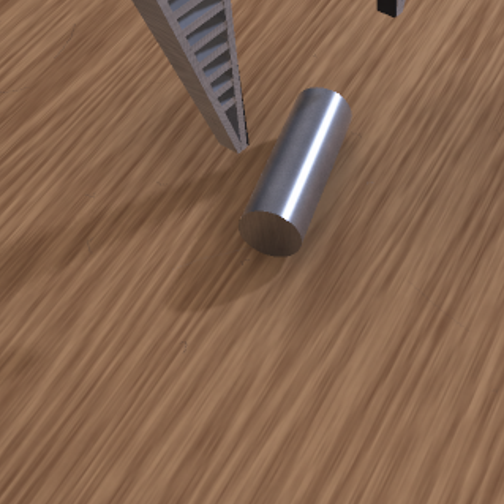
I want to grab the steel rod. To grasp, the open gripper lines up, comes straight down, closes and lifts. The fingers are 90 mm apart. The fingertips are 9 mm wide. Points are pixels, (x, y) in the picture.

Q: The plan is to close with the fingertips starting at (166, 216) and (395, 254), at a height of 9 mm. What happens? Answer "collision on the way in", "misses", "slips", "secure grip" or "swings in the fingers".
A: secure grip
